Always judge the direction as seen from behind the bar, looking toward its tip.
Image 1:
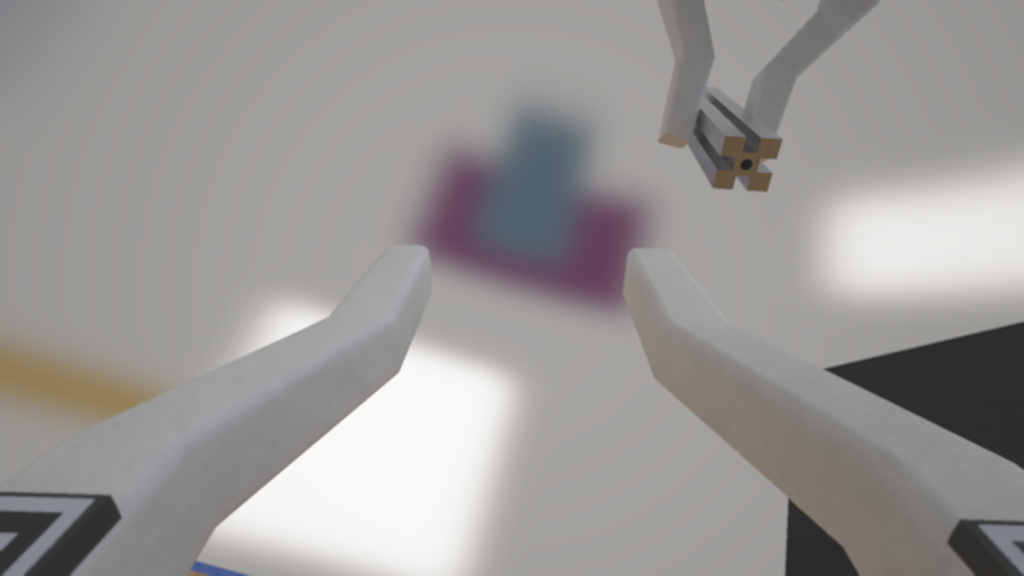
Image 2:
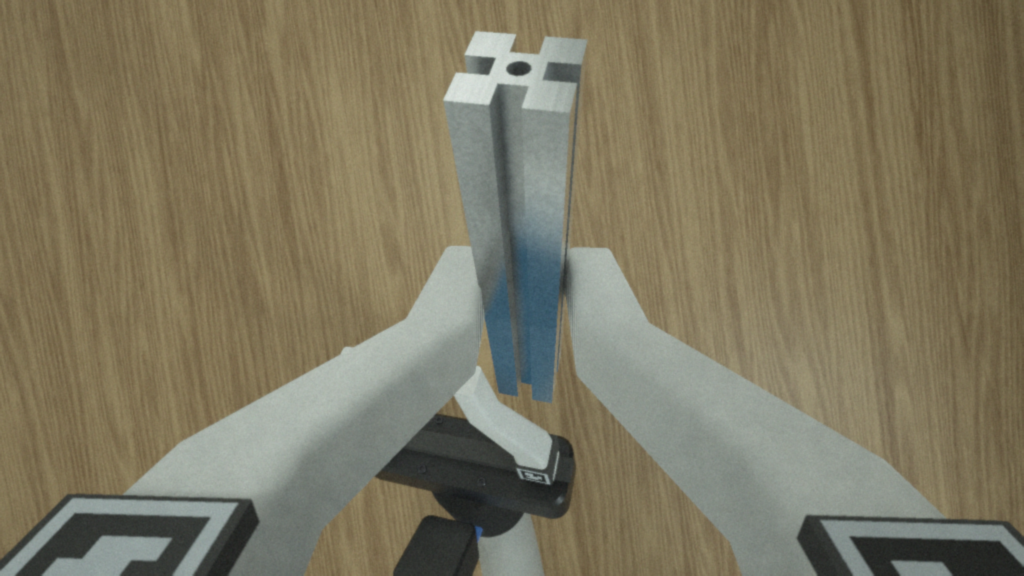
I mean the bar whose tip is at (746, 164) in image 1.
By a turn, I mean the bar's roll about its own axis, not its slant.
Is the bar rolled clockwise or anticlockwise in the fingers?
clockwise

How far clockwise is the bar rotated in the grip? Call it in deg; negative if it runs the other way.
10.7
